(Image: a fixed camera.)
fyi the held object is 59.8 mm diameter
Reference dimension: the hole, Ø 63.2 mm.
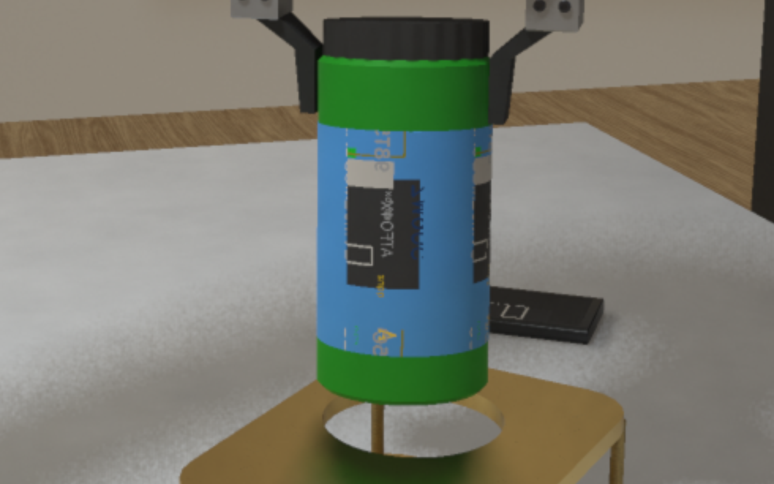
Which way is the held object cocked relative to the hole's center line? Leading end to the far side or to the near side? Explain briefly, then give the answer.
If it were straight, the held object would be seen about 67° from end-on
It's seen about 74° from end-on
Its top leans 74 - 67 = 7° to the far side, so its leading end points to the near side
=> Near side

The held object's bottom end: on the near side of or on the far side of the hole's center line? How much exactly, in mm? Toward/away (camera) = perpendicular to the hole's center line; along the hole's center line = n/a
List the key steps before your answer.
Leading end at [401, 383], hole at [413, 417]
Gap along the axis ≈ 10.1 mm
Pushed straight in, it lands at [401, 410]
Its miss has a component of 7.0 px to the far side
Scale that way ≈ 1.18 px/mm
Offset = 7.0 / 1.18 = 5.9 mm
=> 5.9 mm to the far side

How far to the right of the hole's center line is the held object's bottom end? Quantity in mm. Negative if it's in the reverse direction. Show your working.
Leading end at [401, 383], hole at [413, 417]
Gap along the axis ≈ 10.1 mm
Pushed straight in, it lands at [401, 410]
Its miss has a component of 11.7 px left
Scale that way ≈ 2.87 px/mm
Offset = 11.7 / 2.87 = 4.1 mm
=> -4.1

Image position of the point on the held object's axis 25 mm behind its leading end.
[402, 312]

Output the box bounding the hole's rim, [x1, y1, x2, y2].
[322, 381, 504, 457]

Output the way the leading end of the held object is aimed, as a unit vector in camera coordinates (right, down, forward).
[0.00, 0.99, 0.11]

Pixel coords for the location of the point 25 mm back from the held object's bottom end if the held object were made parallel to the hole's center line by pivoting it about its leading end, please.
[402, 315]

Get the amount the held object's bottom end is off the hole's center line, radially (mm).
7.2
